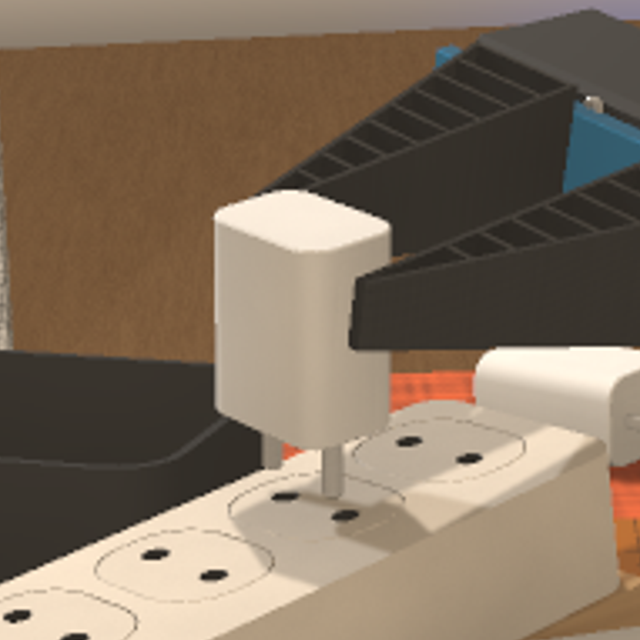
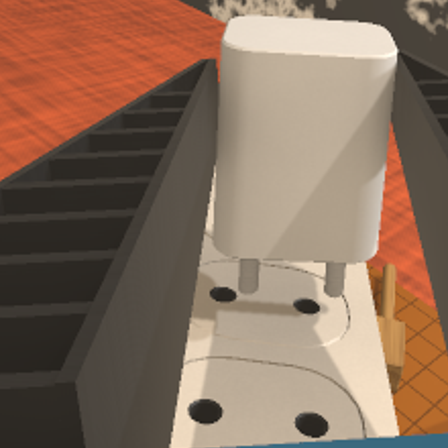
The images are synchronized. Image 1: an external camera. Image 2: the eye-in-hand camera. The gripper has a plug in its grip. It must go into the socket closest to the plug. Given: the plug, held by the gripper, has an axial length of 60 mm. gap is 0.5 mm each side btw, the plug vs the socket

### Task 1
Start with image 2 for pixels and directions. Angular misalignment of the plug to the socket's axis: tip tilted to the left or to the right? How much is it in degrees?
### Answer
Right, 6°
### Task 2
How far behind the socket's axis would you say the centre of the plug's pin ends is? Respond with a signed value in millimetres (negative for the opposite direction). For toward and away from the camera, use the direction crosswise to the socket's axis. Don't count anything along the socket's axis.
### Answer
-1
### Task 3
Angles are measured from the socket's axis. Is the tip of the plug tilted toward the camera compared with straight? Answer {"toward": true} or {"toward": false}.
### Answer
{"toward": false}
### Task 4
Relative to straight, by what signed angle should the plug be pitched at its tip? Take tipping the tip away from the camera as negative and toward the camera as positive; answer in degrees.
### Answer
+4°
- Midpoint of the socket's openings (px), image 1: [315, 505]
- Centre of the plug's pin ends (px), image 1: [302, 481]
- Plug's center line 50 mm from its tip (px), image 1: [301, 263]
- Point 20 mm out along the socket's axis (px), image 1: [304, 419]
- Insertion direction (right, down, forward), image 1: [0.15, 0.93, 0.35]
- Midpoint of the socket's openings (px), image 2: [265, 300]
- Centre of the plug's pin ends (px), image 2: [290, 291]
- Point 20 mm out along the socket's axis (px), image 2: [280, 218]
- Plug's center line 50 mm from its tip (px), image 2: [306, 78]
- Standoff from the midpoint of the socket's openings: 4 mm
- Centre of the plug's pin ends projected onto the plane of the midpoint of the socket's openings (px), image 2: [287, 307]
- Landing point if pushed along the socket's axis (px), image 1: [305, 498]
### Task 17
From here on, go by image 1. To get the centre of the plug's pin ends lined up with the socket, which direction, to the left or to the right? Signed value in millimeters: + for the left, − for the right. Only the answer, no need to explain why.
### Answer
-2
